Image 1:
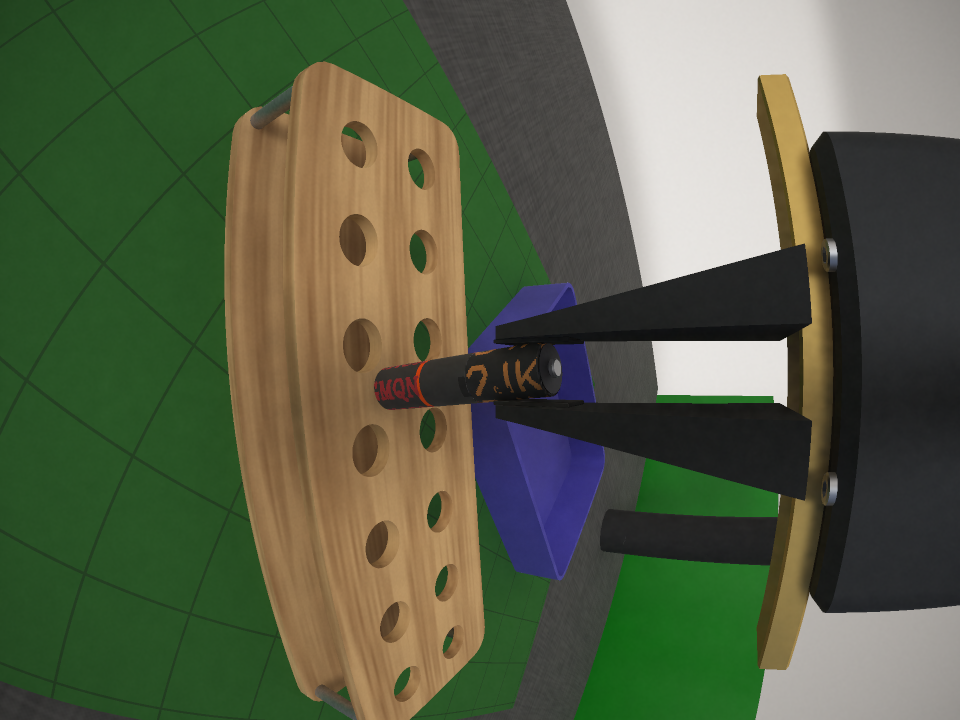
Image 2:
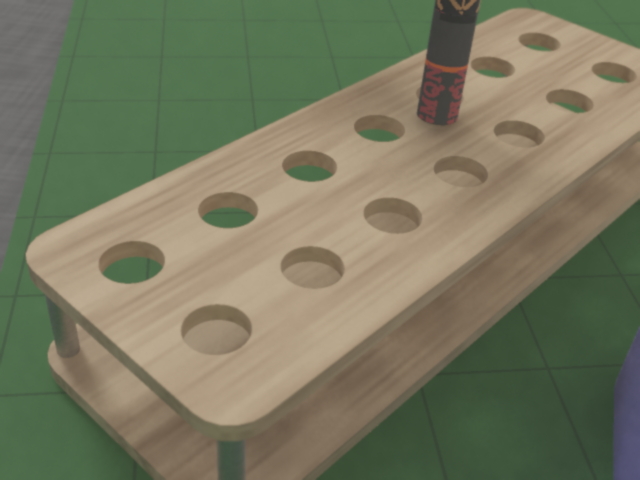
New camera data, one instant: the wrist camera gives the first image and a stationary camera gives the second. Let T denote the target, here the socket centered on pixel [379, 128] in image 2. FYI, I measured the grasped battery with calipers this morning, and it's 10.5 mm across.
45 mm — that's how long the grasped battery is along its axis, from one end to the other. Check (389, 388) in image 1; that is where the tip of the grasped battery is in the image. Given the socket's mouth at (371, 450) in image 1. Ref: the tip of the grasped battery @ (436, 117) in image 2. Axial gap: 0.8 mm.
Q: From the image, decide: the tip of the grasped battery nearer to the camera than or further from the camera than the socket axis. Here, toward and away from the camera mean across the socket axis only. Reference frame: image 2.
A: further

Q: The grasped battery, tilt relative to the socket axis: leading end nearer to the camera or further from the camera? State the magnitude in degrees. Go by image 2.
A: 8° nearer

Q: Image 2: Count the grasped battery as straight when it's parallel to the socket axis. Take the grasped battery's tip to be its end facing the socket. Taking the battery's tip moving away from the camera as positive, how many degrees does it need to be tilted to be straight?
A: 8°

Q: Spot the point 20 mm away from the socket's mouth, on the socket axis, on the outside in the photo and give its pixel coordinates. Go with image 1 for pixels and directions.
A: (438, 460)

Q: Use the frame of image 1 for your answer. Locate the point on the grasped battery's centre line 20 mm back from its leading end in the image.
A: (451, 381)

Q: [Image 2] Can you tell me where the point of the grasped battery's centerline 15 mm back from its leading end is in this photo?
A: (446, 60)

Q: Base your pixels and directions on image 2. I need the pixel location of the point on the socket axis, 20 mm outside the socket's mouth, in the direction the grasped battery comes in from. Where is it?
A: (388, 54)

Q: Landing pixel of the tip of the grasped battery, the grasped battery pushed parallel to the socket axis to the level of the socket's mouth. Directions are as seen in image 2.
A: (436, 120)

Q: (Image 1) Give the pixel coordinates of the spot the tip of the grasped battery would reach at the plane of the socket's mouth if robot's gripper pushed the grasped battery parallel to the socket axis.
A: (386, 388)

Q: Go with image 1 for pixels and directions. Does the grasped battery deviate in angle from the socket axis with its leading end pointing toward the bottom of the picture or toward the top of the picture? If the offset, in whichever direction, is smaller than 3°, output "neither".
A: down

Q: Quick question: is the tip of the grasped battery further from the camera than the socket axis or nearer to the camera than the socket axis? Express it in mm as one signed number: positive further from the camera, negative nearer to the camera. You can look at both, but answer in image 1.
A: 3

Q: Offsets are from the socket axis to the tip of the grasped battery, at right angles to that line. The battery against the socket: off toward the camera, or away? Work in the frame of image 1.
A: away
